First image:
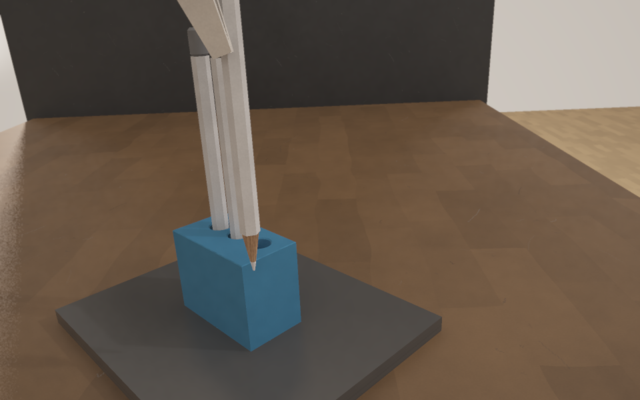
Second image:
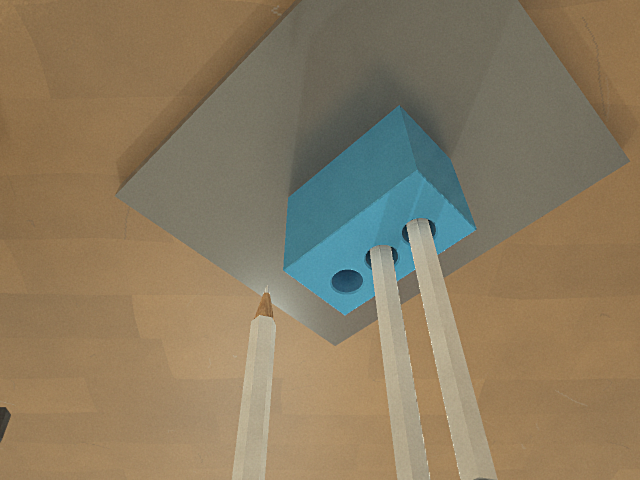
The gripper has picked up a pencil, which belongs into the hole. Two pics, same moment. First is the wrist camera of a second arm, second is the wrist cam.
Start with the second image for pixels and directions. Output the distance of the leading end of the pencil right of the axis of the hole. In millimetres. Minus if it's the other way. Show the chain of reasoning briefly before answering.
Leading end at (267, 286), hole at (347, 282)
Gap along the axis ≈ 1.0 mm
Pushed straight in, it lands at (267, 284)
Its miss has a component of 79.7 px left
Scale that way ≈ 2.85 px/mm
Offset = 79.7 / 2.85 = 28.0 mm
Final answer: -28.0
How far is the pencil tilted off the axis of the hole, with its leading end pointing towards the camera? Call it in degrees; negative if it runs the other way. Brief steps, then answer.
Leading end at (267, 286)
50 mm back along its center line: (255, 411)
If it were straight, that would be at (255, 411)
The difference has a component of 0.0 px farther from the camera
At about 2.08 px/mm, that's 0.0 / 2.08 = 0.0 mm
Its tail end leans asin(0.0 / 50) = 0° that way
Final answer: 0
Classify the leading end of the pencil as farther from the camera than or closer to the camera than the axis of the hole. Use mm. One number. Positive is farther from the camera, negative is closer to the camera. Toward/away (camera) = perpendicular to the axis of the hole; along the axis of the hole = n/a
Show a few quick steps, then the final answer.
The second image: leading end at (267, 286), hole at (347, 282)
The first image: leading end at (254, 270), hole at (259, 243)
Let g be the gap along the axis, d the offset away from the second image's camera, and s the offset to the right in the second image
s ≈ -28.0 mm
In the second image it looks -0.4 mm out along the axis: 0.69 g + 0.72 d + 0.08 s = -0.4
In the first image it looks -11.1 mm out along the axis: 0.9 g - 0.07 d + 0.42 s = -11.1
Solving: g = 0.9 mm, d = 1.7 mm
Final answer: 1.7
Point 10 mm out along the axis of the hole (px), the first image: (257, 223)
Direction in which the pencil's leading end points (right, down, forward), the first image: [0.04, 0.93, 0.36]
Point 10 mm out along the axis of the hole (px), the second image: (348, 302)
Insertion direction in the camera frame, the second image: [-0.01, -0.63, 0.78]
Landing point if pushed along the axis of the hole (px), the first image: (254, 272)
